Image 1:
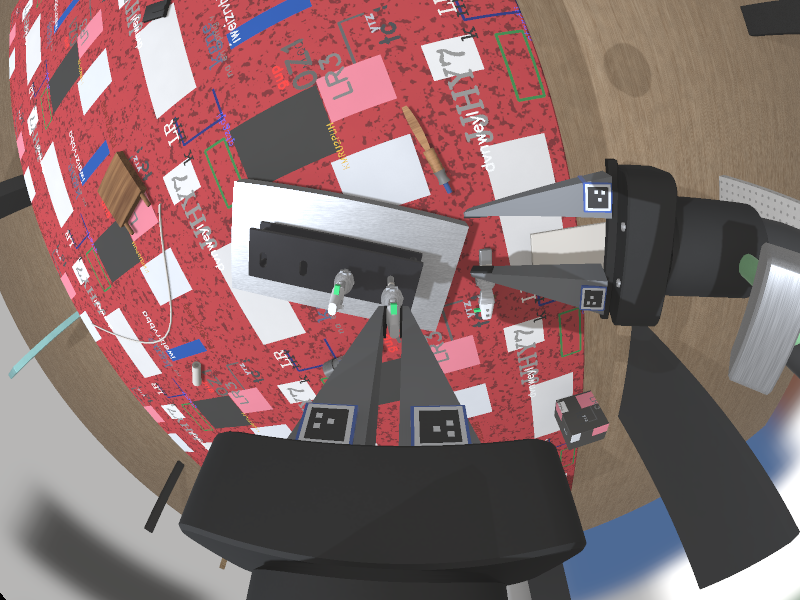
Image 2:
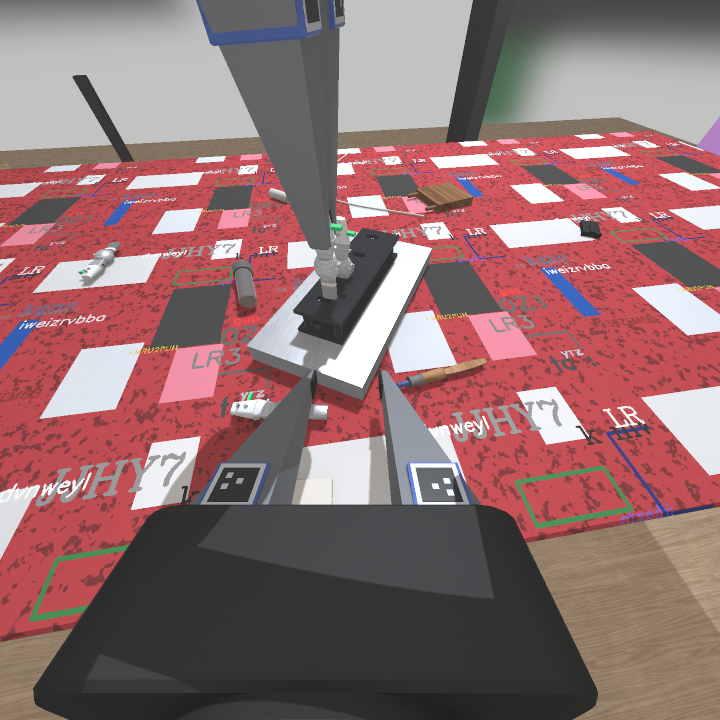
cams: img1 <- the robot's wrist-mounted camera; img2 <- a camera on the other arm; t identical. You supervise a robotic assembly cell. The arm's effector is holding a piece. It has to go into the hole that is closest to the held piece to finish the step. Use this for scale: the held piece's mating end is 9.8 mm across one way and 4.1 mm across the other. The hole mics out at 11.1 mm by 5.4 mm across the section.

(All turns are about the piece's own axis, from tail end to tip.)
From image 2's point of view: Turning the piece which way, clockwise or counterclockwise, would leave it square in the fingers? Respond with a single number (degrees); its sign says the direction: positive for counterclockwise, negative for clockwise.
1
